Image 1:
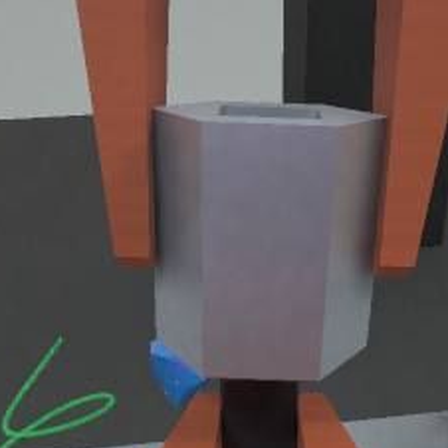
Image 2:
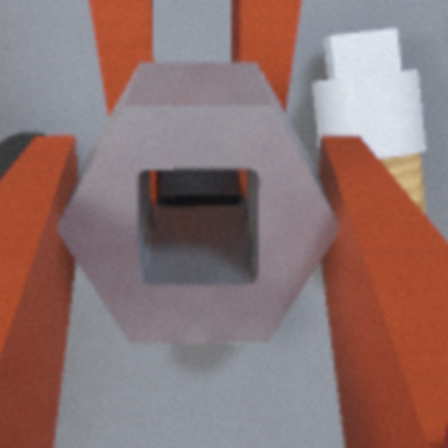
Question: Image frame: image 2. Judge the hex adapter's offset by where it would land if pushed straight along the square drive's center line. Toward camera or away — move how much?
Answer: 11.9 mm away from the camera.

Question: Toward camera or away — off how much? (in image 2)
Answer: 11.9 mm toward the camera.

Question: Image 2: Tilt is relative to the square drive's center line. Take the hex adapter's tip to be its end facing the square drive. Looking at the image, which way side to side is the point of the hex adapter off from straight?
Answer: Right
